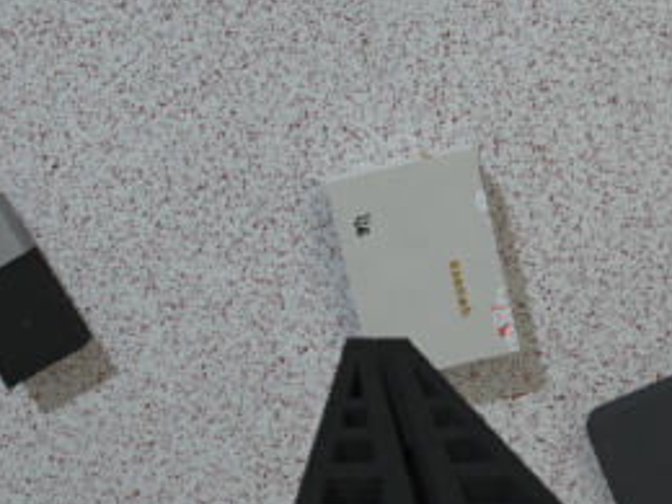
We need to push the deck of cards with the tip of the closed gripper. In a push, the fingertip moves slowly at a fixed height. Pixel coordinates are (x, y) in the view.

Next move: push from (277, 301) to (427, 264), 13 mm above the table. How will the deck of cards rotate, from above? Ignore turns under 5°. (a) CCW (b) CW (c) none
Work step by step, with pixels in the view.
In the view, it goes mostly right.
The center of mass is at (420, 262).
The push's line passes through the center of mass.
Pushing right, through the center of mass, slides it with almost no turn.
Answer: c
